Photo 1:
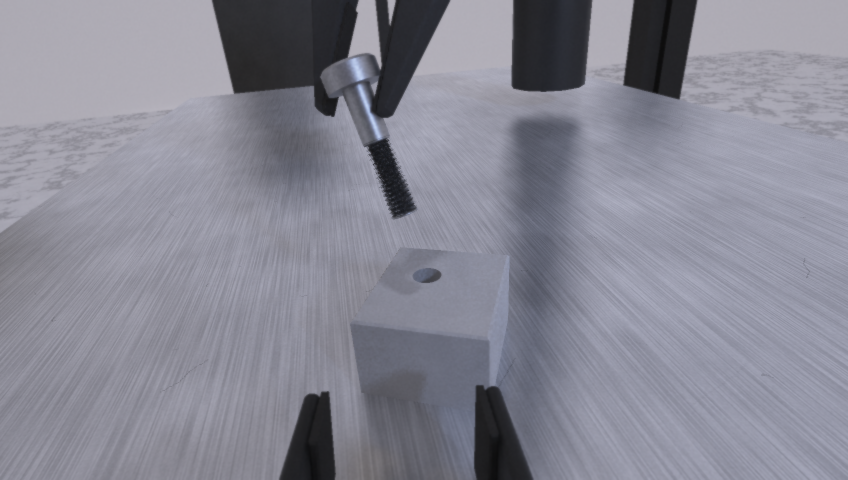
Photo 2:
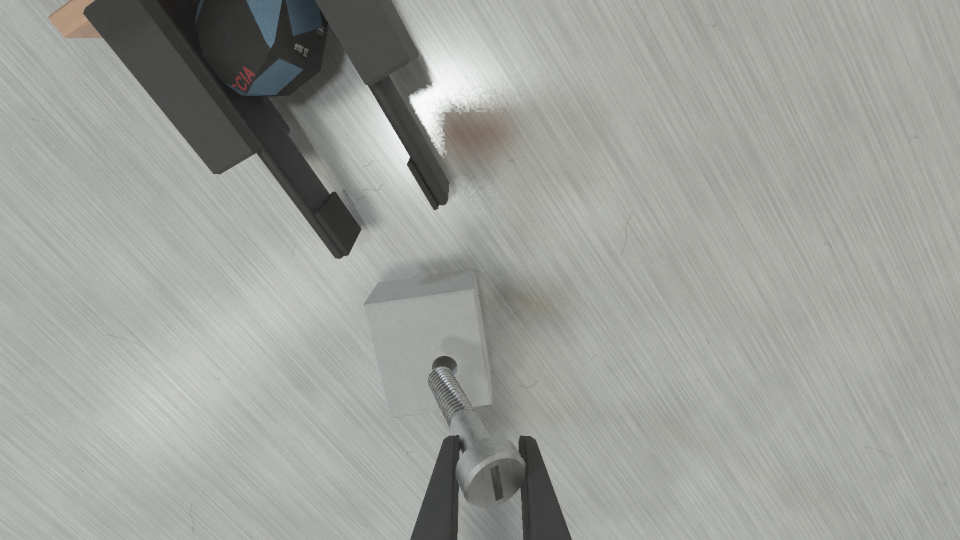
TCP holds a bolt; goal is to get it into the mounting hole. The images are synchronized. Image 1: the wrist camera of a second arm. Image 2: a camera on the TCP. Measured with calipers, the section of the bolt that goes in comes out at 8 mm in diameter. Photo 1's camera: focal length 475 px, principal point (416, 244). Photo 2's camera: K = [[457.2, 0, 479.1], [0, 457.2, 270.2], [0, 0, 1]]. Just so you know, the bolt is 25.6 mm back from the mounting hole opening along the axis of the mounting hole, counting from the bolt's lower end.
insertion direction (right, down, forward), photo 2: [-0.01, -0.28, 0.96]
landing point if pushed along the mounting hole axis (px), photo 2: (445, 340)
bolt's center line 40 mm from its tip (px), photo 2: (493, 476)

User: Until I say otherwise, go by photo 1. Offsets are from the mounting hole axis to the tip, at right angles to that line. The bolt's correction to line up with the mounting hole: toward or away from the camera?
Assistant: Away

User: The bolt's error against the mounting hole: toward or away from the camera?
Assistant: Toward
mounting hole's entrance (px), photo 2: (444, 367)
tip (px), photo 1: (404, 214)
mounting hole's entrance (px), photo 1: (426, 275)

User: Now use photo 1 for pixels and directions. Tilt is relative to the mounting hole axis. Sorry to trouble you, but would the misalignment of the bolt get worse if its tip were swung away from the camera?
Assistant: No
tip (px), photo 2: (439, 377)

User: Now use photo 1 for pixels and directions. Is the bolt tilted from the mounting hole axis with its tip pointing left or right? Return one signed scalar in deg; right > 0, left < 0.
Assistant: +16

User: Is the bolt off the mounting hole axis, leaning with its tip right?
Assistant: yes
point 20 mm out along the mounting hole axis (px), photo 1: (422, 218)
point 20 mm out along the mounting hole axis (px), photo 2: (440, 398)
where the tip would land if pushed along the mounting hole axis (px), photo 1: (411, 292)

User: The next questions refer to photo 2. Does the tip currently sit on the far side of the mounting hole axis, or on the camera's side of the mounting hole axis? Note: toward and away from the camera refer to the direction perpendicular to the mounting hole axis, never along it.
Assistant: camera's side
